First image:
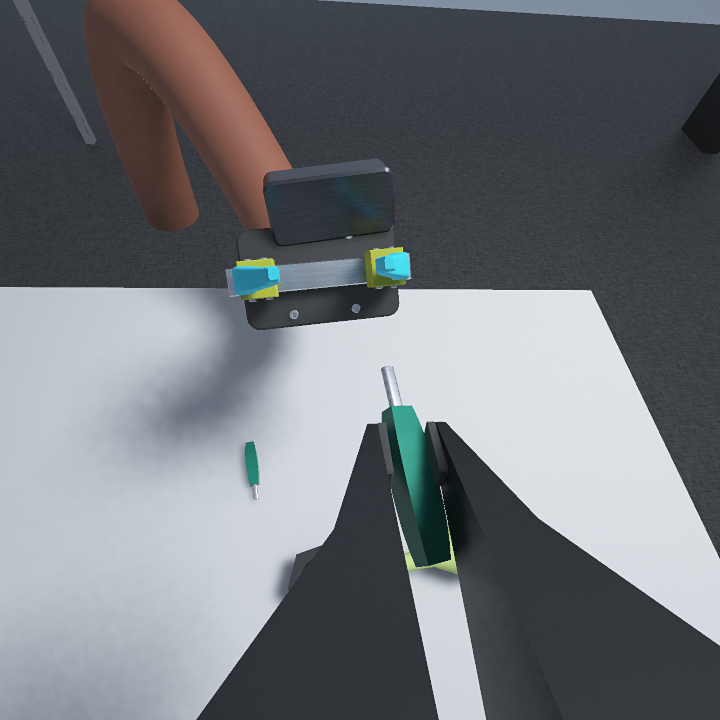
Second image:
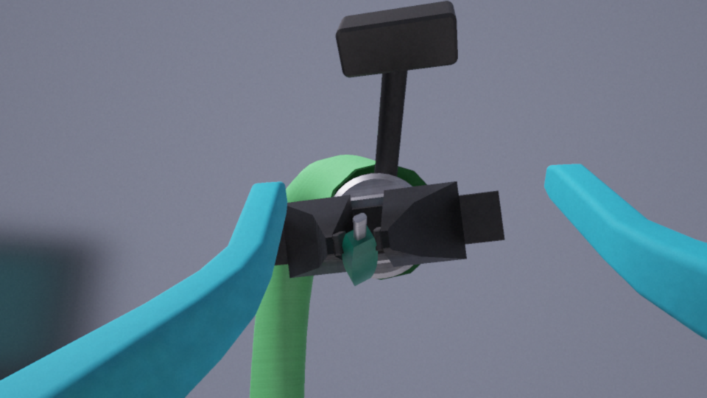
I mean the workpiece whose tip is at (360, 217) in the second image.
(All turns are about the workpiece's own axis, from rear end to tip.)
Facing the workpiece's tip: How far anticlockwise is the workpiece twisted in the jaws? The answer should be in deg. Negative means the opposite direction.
24.6
